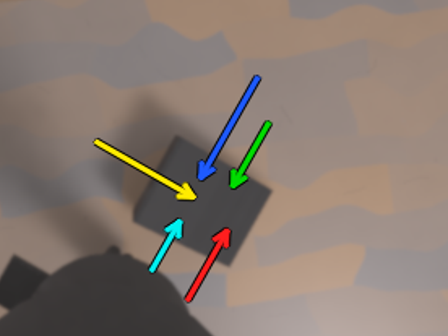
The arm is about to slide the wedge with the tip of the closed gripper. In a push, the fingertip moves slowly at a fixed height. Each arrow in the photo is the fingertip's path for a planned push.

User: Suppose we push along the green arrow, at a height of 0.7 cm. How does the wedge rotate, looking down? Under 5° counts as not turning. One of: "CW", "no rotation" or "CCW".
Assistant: CW
